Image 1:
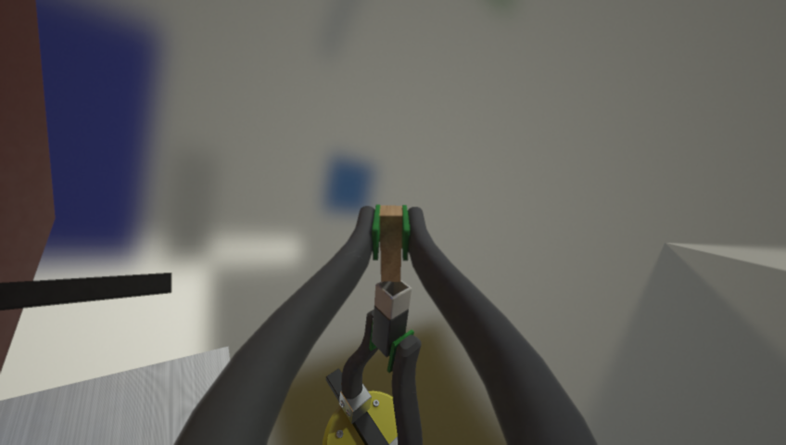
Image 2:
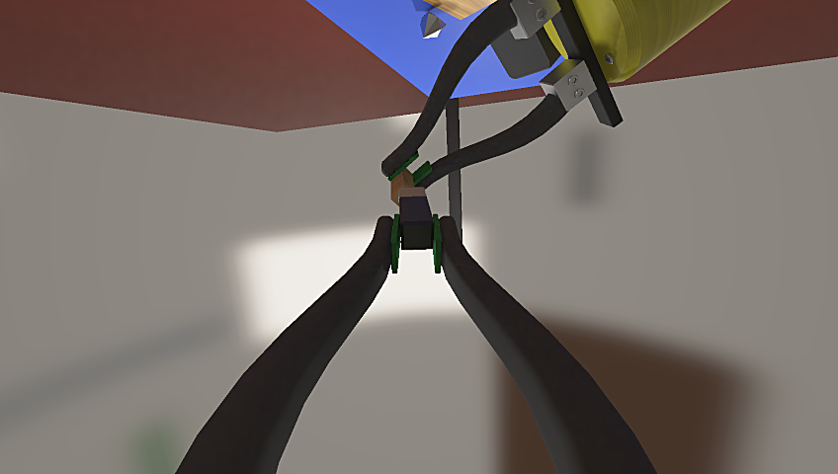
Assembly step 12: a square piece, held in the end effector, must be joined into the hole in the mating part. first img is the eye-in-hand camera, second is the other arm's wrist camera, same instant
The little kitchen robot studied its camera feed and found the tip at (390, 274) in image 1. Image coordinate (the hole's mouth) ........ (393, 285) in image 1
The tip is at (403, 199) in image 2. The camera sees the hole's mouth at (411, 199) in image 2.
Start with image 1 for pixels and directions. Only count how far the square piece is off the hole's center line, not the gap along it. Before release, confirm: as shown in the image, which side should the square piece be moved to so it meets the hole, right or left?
Right

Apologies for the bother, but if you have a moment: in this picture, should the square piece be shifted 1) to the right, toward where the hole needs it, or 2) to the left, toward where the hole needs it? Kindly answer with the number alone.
1

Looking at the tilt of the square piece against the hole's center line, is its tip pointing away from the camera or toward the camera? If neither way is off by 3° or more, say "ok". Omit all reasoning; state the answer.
Away

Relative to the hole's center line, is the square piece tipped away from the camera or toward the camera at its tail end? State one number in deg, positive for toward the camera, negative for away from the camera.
4

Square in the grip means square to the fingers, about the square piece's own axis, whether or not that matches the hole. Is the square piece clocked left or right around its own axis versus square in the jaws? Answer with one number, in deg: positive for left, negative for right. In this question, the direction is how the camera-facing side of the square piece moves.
0

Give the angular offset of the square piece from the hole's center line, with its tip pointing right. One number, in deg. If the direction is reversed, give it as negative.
4

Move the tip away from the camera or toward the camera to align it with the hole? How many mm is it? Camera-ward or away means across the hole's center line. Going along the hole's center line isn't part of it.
4 mm toward

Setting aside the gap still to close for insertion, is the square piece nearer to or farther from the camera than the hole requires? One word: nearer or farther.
farther
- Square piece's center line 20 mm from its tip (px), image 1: (390, 240)
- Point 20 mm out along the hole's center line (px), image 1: (397, 250)
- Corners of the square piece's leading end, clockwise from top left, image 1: (381, 268), (400, 268), (400, 281), (380, 281)
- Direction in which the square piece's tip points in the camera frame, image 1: [0.00, 0.89, 0.46]
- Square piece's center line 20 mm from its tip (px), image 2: (402, 183)
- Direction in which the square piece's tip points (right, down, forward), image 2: [0.08, 0.55, -0.83]
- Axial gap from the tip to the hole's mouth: 3 mm
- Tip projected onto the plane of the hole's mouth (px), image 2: (403, 201)
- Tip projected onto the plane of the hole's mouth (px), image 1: (390, 280)

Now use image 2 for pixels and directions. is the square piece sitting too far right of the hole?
no

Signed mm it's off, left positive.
4 mm
